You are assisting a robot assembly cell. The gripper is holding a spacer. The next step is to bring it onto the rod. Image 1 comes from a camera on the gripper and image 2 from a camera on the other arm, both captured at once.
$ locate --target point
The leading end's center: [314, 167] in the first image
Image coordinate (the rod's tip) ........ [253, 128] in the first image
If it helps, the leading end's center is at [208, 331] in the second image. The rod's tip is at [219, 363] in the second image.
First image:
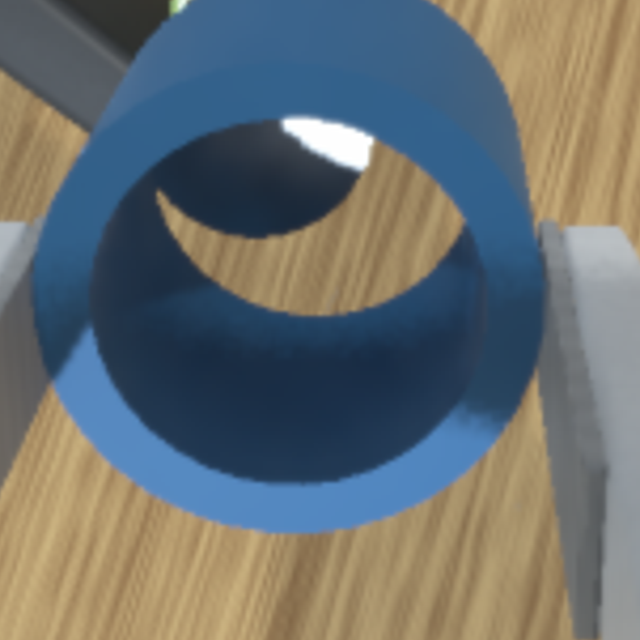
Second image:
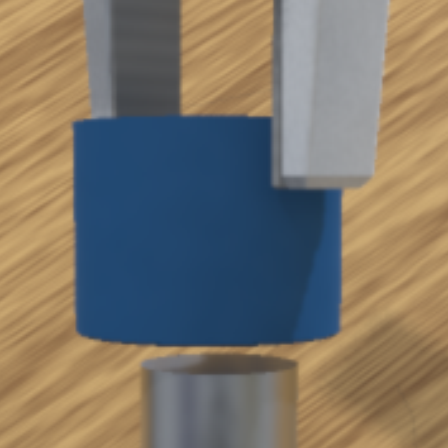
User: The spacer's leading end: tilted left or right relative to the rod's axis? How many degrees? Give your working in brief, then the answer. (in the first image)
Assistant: Leading end at [314, 167]
20 mm back along its center line: [291, 298]
If it were straight, that would be at [291, 298]
The difference has a component of 0.0 px left
At about 18.41 px/mm, that's 0.0 / 18.41 = 0.0 mm
Its back end leans asin(0.0 / 20) = 0° that way
Final answer: 0 deg

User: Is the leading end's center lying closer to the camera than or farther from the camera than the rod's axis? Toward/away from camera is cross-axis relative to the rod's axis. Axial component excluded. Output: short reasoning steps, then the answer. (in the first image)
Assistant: The first image: leading end at [314, 167], rod at [253, 128]
The second image: leading end at [208, 331], rod at [219, 363]
Let g be the gap along the axis, d the offset away from the first image's camera, and s the offset to the right in the first image
s ≈ 4.6 mm
In the first image it looks 1.3 mm out along the axis: 0.34 g + 0.94 d - 0.06 s = 1.3
In the second image it looks 3.3 mm out along the axis: 0.99 g + 0.05 d + 0.13 s = 3.3
Solving: g = 2.7 mm, d = 0.7 mm
Final answer: farther
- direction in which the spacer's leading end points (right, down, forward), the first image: [0.00, -0.30, 0.95]
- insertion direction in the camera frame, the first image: [0.00, -0.30, 0.95]
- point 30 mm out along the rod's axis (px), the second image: [219, 60]
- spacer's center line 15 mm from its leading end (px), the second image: [208, 186]
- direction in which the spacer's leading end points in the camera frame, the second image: [0.00, 0.99, 0.12]
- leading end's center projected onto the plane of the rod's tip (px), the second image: [208, 357]
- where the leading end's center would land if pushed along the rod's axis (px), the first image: [317, 153]

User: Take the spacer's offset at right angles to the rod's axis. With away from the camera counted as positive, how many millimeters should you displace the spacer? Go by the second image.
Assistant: -4.5 mm

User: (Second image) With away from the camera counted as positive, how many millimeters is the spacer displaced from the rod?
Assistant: 4.5 mm
